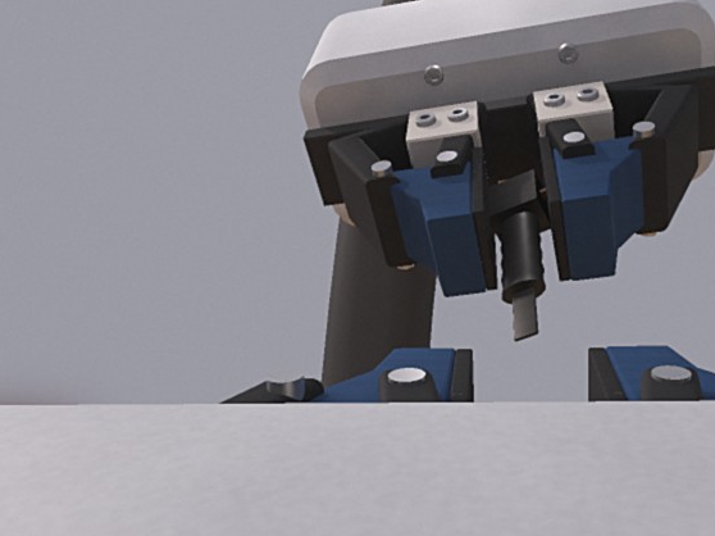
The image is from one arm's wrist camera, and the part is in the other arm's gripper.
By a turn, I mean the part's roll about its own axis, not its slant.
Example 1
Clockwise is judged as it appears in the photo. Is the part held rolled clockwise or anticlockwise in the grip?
Anticlockwise
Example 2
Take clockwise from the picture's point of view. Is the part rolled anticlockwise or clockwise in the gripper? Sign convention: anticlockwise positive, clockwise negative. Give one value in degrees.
+16.8
